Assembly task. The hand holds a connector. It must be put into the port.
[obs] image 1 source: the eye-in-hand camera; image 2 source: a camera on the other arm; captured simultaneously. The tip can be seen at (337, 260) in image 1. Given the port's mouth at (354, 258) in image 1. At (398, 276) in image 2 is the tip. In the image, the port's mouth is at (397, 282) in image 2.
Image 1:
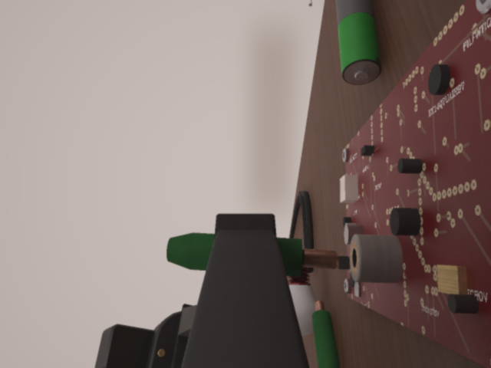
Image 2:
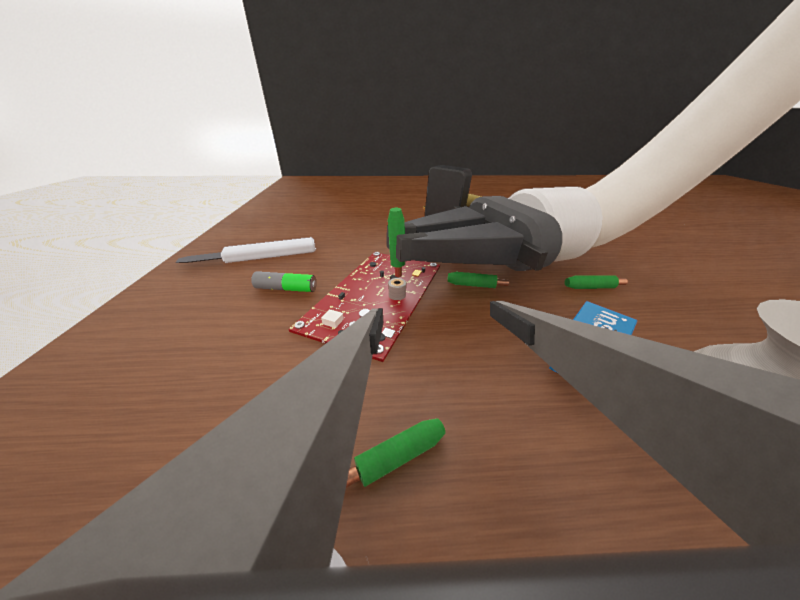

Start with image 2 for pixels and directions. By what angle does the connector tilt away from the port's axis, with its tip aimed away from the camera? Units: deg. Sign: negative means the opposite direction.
+1
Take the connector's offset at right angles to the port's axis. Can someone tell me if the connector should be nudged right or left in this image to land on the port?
It should be nudged left.
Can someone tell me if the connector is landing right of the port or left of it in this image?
It's landing right of it.
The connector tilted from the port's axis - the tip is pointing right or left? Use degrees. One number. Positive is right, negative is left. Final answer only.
+3
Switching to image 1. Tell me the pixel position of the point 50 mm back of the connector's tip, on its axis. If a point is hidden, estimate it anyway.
(175, 249)
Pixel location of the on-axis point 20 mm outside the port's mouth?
(288, 256)
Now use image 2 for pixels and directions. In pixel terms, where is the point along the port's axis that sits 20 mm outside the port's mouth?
(397, 259)
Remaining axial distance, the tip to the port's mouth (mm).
5 mm
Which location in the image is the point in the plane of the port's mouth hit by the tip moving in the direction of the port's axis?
(398, 281)
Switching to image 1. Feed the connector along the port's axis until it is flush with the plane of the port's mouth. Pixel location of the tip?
(355, 260)
